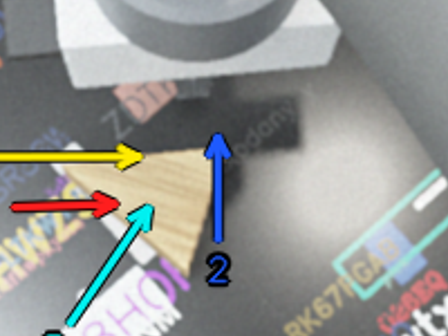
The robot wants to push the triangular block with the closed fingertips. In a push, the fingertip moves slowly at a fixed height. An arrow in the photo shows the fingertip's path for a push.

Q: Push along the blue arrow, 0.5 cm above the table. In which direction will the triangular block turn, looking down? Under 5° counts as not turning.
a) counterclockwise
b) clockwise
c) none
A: a
